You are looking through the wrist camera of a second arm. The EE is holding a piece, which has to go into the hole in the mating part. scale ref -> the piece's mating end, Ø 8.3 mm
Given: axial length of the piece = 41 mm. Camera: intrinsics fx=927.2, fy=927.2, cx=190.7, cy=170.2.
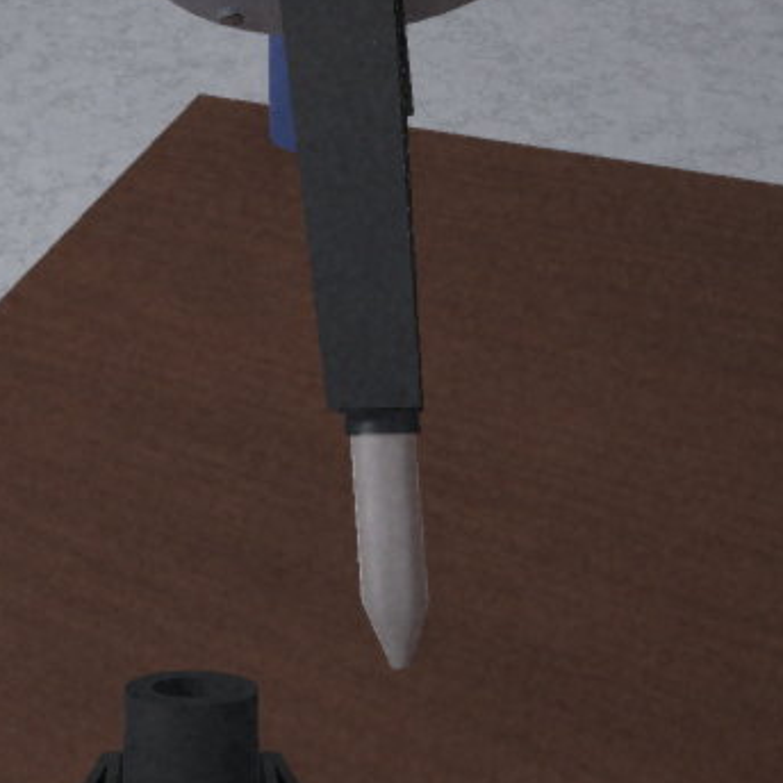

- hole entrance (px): (191, 687)
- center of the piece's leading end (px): (400, 667)
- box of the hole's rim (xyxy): [151, 677, 230, 697]
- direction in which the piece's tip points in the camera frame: [0.02, 0.95, -0.30]

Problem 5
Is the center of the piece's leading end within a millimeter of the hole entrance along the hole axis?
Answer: no
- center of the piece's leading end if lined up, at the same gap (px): (191, 651)
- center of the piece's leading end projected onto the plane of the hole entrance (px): (402, 705)
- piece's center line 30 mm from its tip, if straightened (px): (386, 416)

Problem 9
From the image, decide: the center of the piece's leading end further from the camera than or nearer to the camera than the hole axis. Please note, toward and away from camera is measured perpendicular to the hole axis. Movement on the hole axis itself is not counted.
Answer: nearer

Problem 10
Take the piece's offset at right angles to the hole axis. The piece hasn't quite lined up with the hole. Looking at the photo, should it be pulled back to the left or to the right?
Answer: It should be pulled back to the left.

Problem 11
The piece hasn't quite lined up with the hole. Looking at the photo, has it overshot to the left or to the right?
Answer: It has overshot to the right.
